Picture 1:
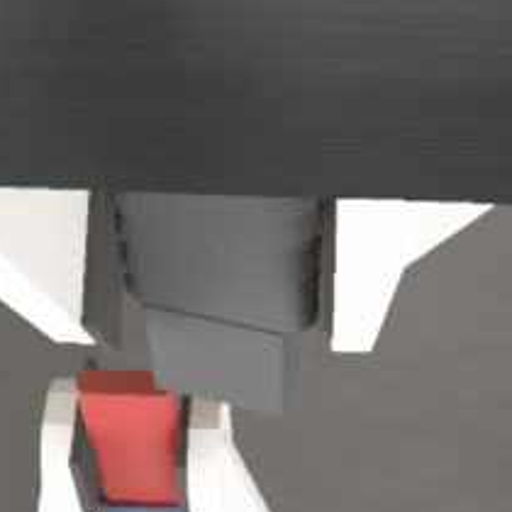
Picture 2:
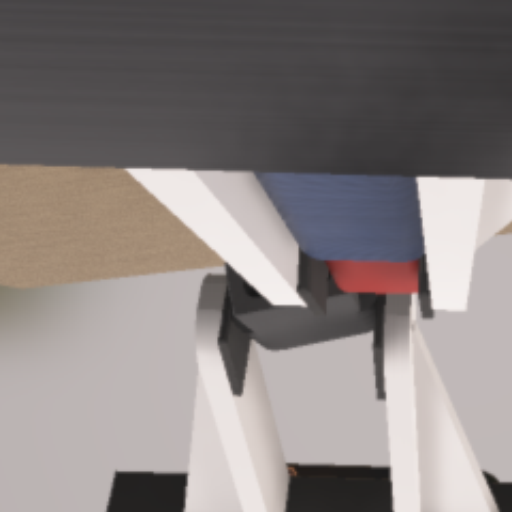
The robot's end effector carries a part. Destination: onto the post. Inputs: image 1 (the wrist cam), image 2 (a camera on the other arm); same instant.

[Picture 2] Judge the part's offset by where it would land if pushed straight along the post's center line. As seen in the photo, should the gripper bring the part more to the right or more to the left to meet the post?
It should bring it more to the right.
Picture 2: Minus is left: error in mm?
-16.3 mm
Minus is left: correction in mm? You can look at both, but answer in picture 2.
16.3 mm
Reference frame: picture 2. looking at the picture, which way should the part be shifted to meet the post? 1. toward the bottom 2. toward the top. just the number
1
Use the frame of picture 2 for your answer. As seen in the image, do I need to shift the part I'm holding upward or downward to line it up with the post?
downward
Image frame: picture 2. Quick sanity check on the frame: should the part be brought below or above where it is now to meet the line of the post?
Below
